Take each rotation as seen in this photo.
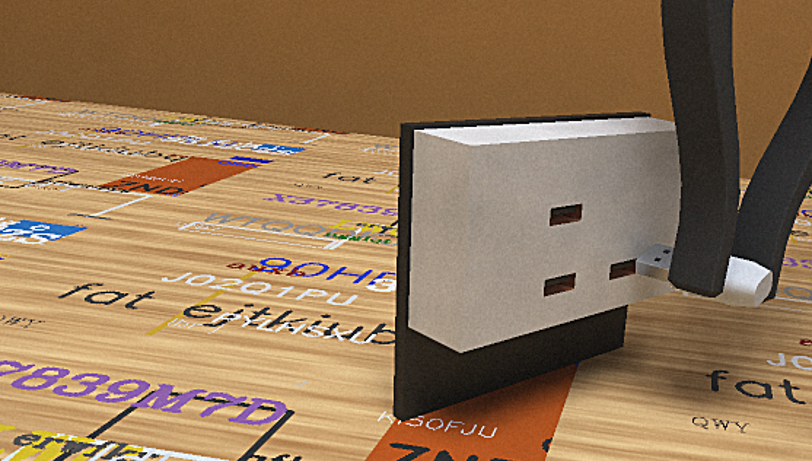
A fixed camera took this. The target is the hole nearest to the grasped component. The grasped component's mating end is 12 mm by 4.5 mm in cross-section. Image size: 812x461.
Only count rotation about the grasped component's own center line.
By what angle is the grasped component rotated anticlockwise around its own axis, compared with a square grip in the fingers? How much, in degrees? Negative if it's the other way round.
29

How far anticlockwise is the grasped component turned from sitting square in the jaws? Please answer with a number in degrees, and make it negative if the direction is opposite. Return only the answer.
29
